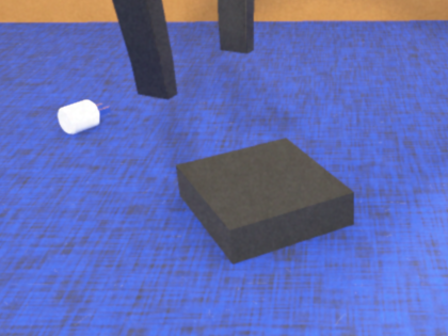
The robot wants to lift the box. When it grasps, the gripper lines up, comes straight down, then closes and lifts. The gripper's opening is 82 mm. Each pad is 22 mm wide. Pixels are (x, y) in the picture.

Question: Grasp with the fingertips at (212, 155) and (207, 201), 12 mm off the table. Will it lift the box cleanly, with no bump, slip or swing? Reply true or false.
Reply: false
